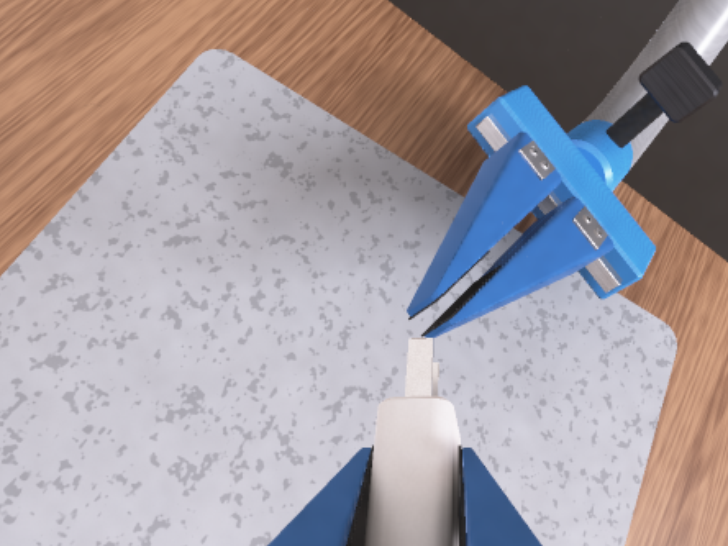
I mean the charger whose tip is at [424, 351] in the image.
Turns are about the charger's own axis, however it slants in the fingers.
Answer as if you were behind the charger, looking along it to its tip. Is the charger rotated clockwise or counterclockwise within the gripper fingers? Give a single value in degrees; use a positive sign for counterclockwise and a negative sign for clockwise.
+6
